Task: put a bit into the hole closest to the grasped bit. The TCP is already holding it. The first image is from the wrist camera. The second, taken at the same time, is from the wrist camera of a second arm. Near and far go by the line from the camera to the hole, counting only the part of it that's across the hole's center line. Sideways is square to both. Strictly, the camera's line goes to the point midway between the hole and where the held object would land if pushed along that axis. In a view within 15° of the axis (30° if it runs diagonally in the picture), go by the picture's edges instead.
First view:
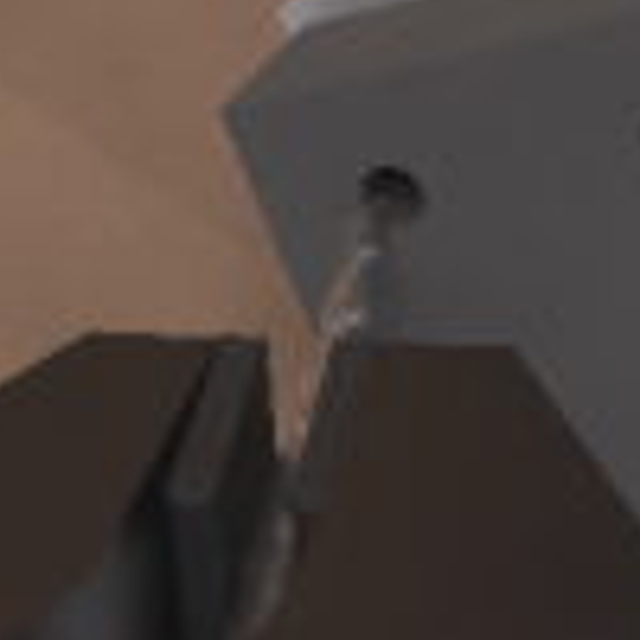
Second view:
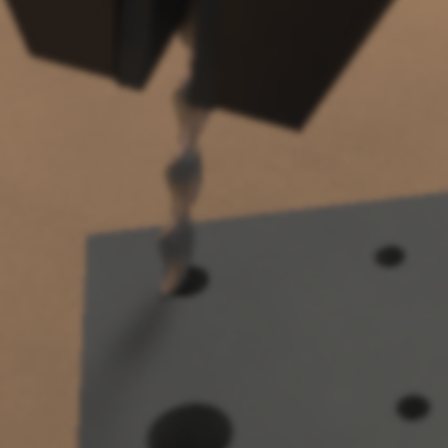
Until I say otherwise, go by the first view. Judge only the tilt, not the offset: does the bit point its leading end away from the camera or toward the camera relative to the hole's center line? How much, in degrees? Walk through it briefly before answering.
Leading end at (377, 218)
30 mm back along its center line: (300, 498)
If it were straight, that would be at (163, 494)
The difference has a component of 68.7 px toward the camera
At about 15.36 px/mm, that's 68.7 / 15.36 = 4.5 mm
Its back end leans asin(4.5 / 30) = 9° that way, so its leading end points away from the camera
Answer: Away, 9°
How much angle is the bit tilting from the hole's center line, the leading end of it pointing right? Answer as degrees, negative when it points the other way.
-10
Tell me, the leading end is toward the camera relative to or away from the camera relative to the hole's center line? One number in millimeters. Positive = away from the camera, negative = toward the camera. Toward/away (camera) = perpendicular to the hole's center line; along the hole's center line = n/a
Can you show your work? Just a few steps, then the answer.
The first view: leading end at (377, 218), hole at (392, 196)
The second view: leading end at (170, 288), hole at (186, 281)
Let g be the gap along the axis, d the offset away from the first view's camera, and s the offset to the right in the first view
s ≈ 0.1 mm
In the first view it looks 1.6 mm out along the axis: 0.56 g + 0.83 d = 1.6
In the second view it looks -0.3 mm out along the axis: 0.73 g - 0.33 d - 0.6 s = -0.3
Solving: g = 0.4 mm, d = 1.6 mm
Answer: 1.6
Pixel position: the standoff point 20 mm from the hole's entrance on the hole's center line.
(260, 367)
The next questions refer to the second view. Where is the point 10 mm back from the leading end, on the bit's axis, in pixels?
(180, 202)
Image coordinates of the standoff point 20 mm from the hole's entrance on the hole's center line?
(150, 94)
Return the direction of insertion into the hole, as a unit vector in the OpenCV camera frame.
[0.05, 0.76, 0.64]
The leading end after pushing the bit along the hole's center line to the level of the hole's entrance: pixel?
(171, 291)
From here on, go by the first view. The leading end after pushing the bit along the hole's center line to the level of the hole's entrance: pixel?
(379, 216)
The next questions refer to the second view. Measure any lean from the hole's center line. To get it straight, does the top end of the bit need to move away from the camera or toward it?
Away
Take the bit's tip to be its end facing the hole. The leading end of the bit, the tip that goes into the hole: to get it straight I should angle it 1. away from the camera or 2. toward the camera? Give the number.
2
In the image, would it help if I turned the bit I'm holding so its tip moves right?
Yes
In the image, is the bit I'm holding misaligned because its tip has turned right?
No
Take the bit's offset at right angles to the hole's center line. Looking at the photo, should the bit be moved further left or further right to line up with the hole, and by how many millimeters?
Further right, 1.4 mm
